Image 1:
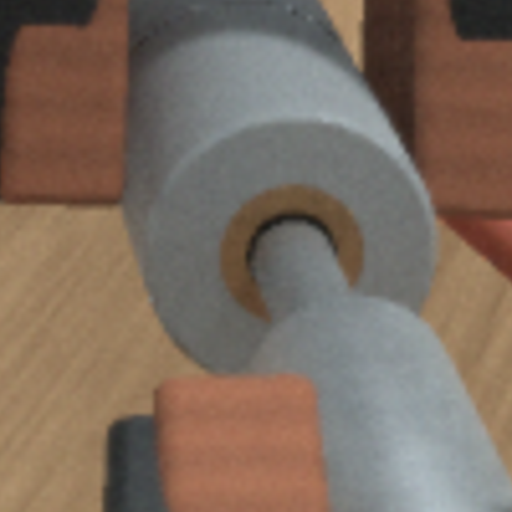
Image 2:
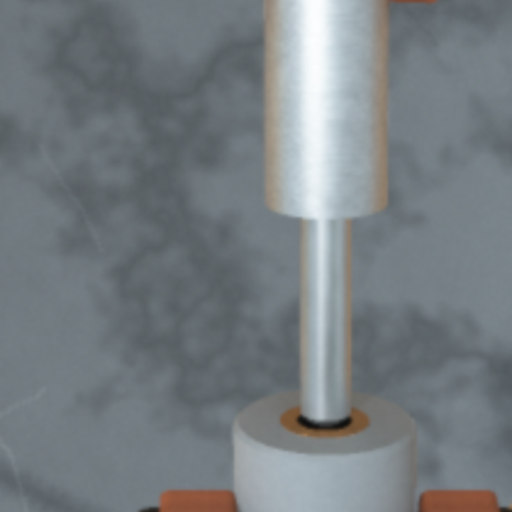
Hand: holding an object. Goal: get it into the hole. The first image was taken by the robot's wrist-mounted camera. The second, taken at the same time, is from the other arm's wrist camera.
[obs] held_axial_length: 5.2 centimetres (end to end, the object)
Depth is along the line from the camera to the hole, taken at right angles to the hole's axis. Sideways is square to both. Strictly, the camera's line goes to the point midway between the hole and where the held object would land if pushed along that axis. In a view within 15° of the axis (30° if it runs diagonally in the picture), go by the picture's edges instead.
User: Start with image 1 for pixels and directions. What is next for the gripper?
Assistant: It's lined up and straight, so push it straight in.

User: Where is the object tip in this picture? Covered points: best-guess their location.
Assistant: [290, 256]

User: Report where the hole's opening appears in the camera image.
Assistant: [291, 254]

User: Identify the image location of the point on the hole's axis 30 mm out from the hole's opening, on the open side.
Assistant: [400, 504]

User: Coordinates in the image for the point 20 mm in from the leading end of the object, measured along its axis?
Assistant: [357, 414]

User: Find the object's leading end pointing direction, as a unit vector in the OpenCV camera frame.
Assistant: [-0.08, -0.18, 0.98]

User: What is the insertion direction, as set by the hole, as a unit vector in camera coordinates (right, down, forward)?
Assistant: [-0.08, -0.18, 0.98]

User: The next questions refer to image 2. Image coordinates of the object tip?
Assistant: [325, 418]

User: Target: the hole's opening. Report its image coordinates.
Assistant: [324, 420]

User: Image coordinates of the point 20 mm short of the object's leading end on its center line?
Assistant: [326, 177]

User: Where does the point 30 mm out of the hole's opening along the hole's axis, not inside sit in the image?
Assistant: [323, 53]

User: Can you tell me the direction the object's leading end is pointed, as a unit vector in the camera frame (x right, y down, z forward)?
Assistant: [0.02, 0.97, 0.22]

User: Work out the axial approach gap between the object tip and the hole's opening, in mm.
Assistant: 0

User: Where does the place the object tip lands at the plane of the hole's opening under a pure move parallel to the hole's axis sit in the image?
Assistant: [325, 420]

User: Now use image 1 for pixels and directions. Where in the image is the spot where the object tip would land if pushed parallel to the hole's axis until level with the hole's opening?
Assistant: [290, 255]
